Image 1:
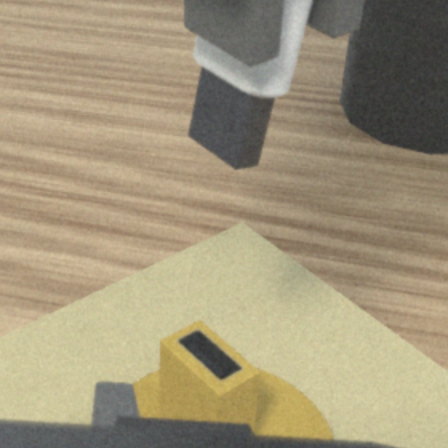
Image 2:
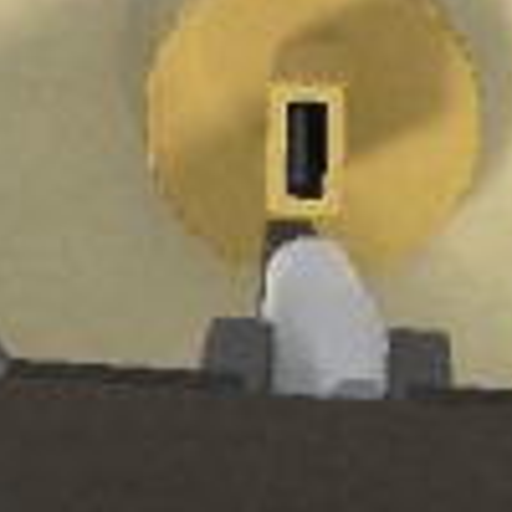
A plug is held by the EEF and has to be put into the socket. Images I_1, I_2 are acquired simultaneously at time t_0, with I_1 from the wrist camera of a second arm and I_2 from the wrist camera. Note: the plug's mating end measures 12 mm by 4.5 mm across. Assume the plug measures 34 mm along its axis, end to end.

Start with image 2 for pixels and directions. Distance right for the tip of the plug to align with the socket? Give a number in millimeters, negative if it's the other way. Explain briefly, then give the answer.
Tip at (283, 279), socket at (306, 150)
Gap along the axis ≈ 43.1 mm
Pushed straight in, it lands at (306, 150)
Its miss has a component of 0.1 px left
Scale that way ≈ 8.21 px/mm
Offset = 0.1 / 8.21 = 0.0 mm
Final answer: 0.0

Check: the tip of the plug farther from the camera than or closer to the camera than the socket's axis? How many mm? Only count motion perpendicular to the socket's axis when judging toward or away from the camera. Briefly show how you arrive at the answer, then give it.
Image 2: tip at (283, 279), socket at (306, 150)
Image 1: tip at (222, 151), socket at (209, 354)
Let g be the gap along the axis, d the offset away from image 2's camera, and s the offset to the right in image 2
s ≈ 0.0 mm
In image 2 it looks 12.5 mm out along the axis: 0.29 g + 0.96 d = 12.5
In image 1 it looks 30.4 mm out along the axis: 0.71 g - 0.58 d + 0.4 s = 30.4
Solving: g = 42.9 mm, d = 0.1 mm
Final answer: farther, 0.1 mm

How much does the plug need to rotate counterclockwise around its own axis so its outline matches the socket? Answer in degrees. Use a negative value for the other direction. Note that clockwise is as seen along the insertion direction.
3
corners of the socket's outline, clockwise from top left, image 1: (176, 340), (198, 329), (243, 368), (221, 381)
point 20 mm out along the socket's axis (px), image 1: (214, 269)
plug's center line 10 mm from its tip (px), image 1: (235, 88)
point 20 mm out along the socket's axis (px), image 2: (297, 202)
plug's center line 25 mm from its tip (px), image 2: (329, 392)
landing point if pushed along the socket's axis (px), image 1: (209, 354)
